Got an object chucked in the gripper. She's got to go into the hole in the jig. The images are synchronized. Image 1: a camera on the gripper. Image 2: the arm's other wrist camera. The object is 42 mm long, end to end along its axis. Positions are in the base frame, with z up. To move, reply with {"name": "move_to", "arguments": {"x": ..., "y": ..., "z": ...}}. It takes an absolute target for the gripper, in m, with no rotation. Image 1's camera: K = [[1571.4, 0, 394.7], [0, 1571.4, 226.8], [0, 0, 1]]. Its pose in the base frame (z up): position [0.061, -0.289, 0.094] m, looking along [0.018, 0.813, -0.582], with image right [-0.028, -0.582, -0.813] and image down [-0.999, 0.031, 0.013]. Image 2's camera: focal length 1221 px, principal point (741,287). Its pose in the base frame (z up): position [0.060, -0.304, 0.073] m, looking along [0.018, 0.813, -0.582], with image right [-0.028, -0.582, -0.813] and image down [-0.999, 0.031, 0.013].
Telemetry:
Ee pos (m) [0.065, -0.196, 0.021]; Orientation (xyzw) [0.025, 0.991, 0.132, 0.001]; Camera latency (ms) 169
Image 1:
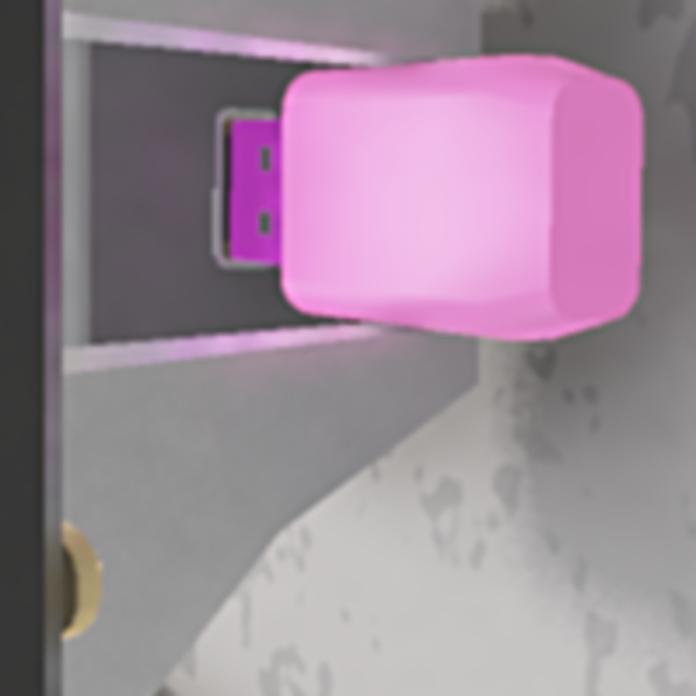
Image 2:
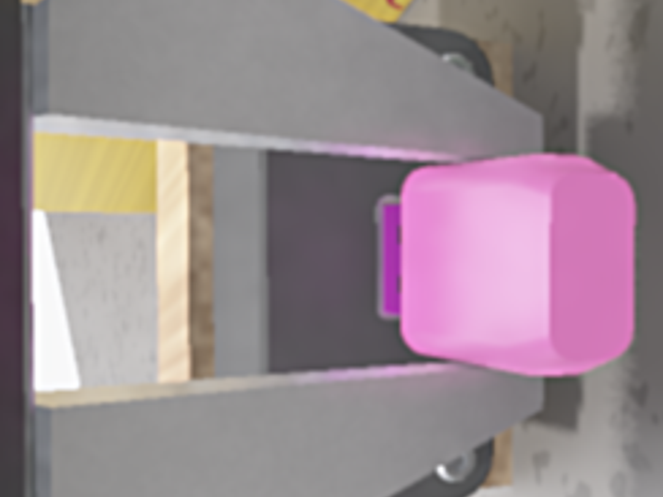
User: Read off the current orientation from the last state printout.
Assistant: [0.025, 0.991, 0.132, 0.001]
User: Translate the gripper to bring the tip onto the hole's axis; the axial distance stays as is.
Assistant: {"name": "move_to", "arguments": {"x": 0.065, "y": -0.196, "z": 0.019}}
